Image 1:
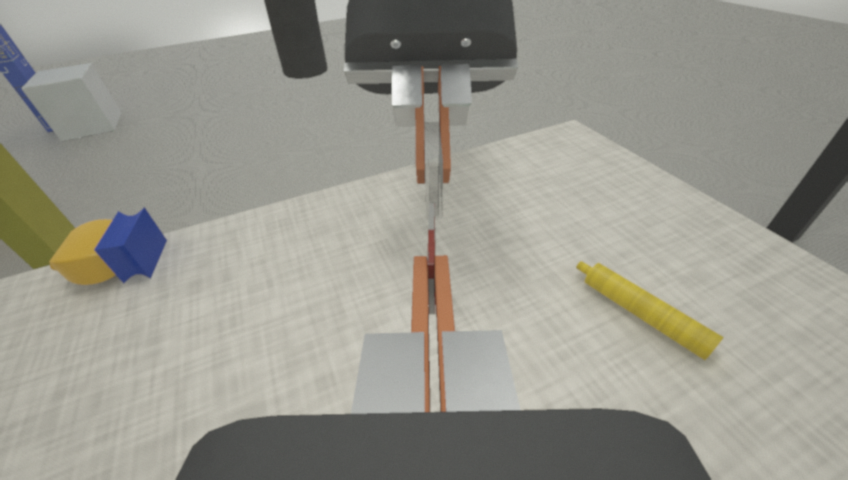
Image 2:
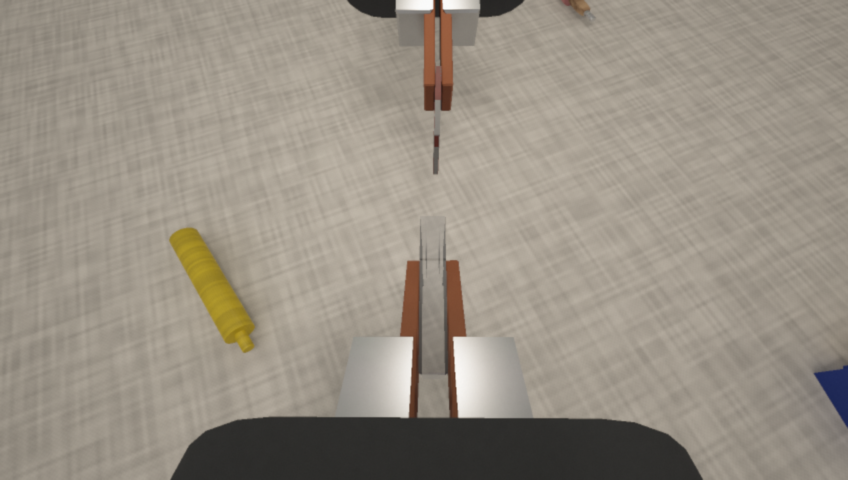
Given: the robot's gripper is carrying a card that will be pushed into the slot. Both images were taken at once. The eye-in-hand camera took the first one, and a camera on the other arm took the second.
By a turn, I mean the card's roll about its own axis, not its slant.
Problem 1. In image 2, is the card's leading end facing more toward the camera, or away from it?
Toward
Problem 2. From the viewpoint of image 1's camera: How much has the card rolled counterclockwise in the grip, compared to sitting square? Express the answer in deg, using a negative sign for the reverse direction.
0
